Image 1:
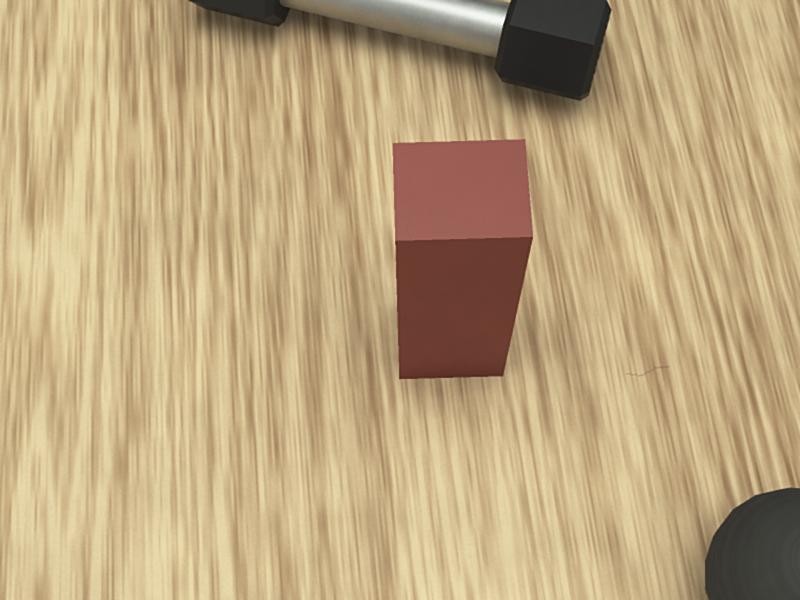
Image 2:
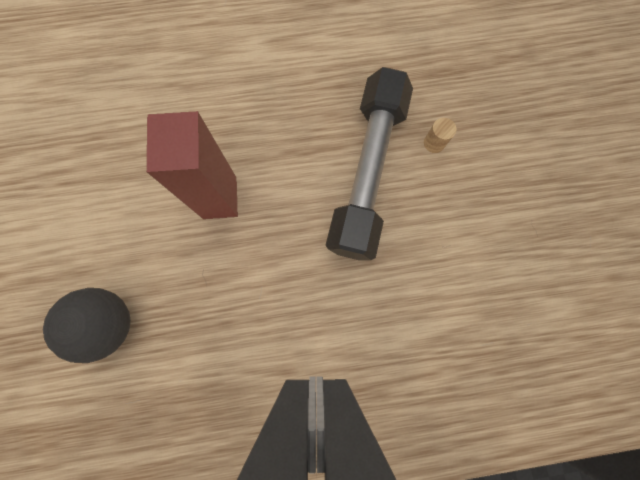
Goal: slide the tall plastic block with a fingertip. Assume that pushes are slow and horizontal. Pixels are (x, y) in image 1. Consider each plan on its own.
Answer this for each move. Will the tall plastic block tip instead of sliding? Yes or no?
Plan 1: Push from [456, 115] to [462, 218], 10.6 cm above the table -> Yes
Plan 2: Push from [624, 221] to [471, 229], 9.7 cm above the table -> Yes
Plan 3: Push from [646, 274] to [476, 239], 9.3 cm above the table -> Yes
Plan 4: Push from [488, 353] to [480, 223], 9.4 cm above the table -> Yes
